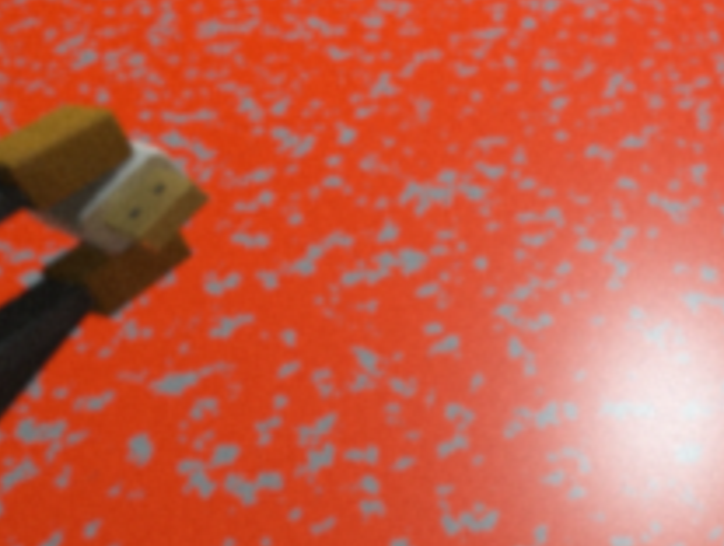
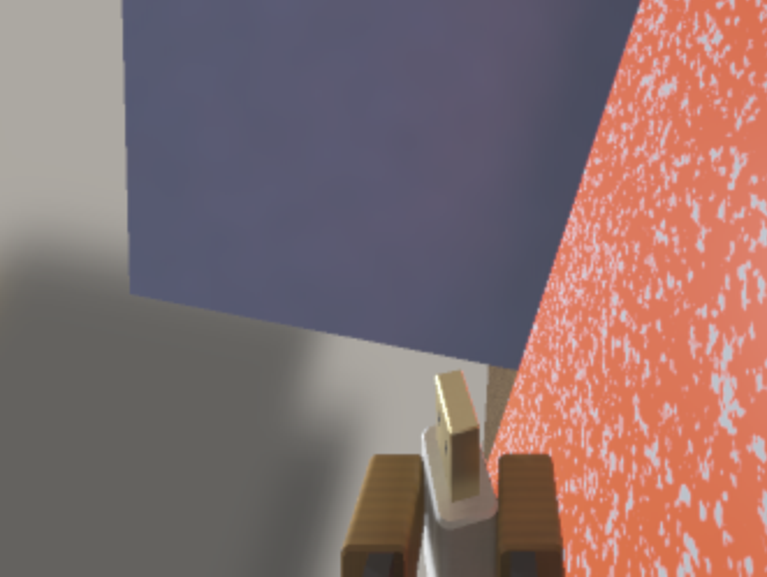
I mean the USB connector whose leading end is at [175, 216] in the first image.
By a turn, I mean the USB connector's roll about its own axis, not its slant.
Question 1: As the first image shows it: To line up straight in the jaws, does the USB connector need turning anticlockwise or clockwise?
clockwise
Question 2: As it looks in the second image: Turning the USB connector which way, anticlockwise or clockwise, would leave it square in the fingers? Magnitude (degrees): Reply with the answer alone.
17 degrees clockwise
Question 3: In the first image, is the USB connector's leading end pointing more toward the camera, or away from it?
toward
